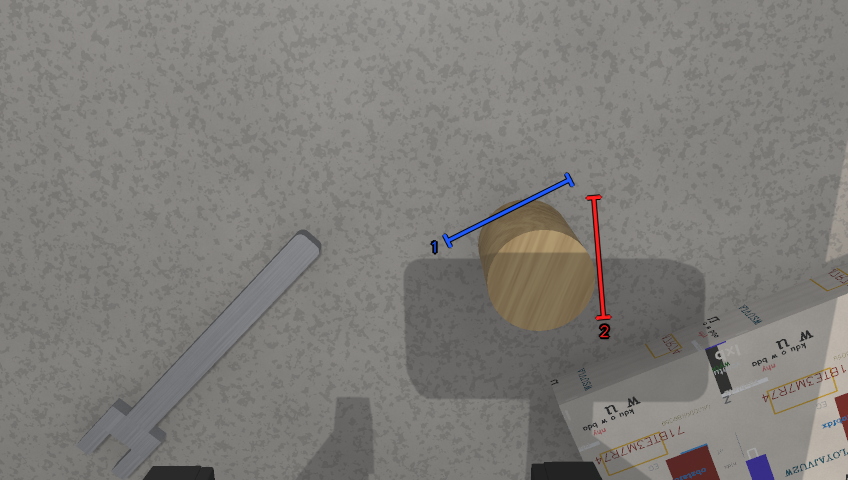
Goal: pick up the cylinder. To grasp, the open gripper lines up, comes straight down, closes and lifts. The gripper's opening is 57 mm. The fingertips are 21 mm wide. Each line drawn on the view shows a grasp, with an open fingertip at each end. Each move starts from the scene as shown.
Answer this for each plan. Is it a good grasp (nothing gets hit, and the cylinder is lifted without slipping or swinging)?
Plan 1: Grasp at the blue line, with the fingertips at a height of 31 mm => No.
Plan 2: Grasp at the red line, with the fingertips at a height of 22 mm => No.
